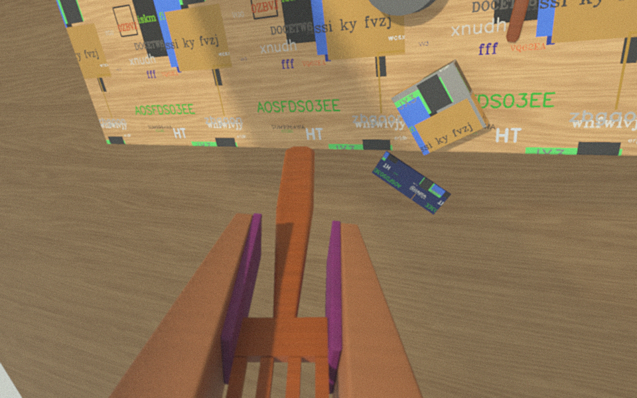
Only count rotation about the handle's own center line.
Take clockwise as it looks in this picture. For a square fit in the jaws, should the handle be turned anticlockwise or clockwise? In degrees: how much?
6 degrees clockwise

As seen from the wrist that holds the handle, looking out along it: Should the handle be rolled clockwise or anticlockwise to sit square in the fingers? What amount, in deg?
6 degrees clockwise

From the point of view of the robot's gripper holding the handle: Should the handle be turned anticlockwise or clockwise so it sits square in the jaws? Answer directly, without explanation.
Clockwise
